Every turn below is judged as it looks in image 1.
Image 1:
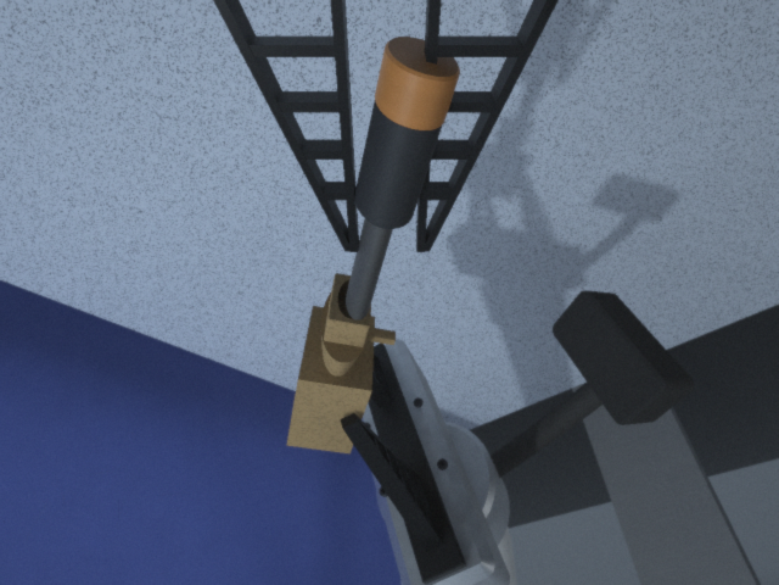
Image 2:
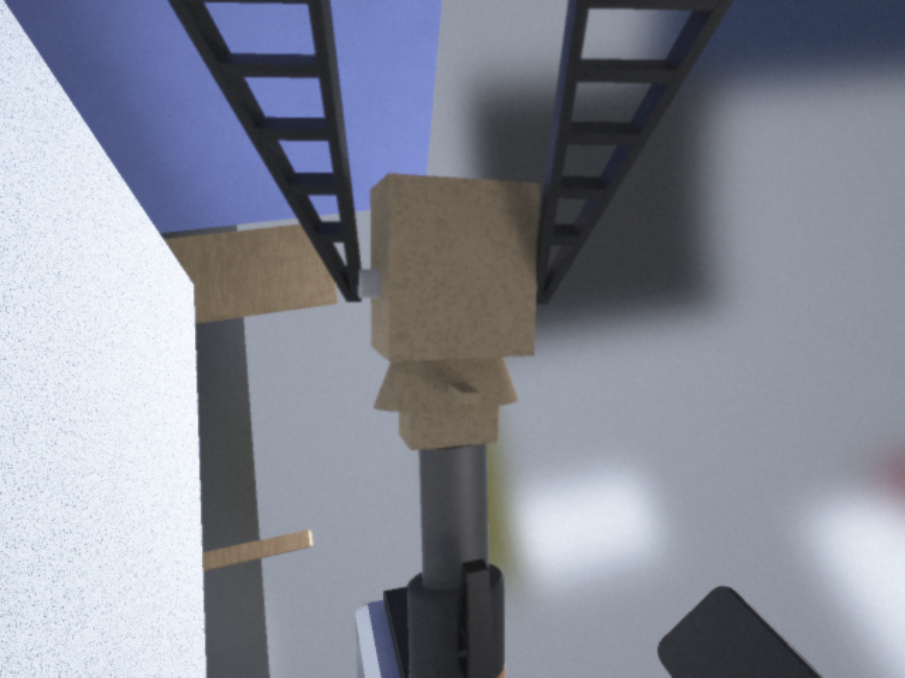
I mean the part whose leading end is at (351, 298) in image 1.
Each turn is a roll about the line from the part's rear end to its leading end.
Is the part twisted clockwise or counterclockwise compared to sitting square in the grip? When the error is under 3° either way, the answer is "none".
clockwise
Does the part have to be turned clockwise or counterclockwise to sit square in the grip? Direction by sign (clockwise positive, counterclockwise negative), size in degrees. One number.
-18
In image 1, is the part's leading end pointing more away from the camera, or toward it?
toward
